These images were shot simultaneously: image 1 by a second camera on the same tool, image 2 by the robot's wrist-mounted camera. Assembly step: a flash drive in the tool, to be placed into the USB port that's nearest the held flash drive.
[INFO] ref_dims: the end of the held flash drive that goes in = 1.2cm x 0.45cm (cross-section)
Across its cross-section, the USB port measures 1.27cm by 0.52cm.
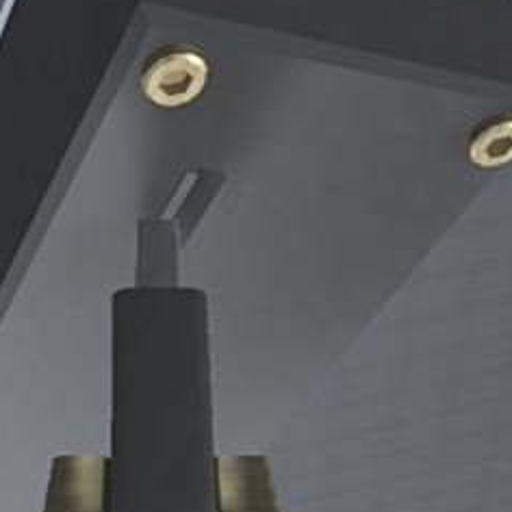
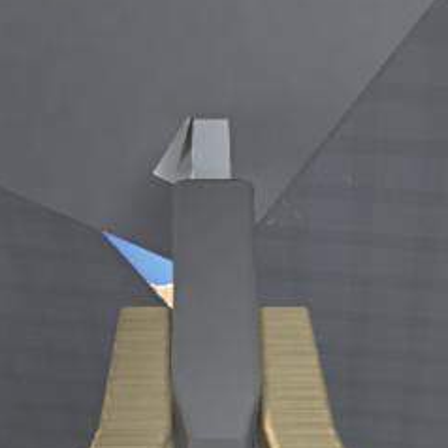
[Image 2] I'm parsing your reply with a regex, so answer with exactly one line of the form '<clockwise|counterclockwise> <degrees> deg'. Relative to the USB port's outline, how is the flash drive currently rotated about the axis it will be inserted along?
counterclockwise 23 deg
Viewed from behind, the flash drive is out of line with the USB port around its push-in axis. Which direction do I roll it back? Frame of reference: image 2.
Clockwise
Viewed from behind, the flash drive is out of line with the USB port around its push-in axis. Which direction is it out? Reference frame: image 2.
Counterclockwise
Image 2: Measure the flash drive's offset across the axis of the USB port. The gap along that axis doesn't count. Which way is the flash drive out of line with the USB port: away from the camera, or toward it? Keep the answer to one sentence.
It is out of line toward the camera.
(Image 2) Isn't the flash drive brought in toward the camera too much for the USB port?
Yes
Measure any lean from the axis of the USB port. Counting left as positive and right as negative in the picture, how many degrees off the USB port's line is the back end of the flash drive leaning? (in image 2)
-12°
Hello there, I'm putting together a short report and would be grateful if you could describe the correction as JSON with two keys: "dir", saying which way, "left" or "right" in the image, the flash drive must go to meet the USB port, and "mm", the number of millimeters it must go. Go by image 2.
{"dir": "left", "mm": 2.8}
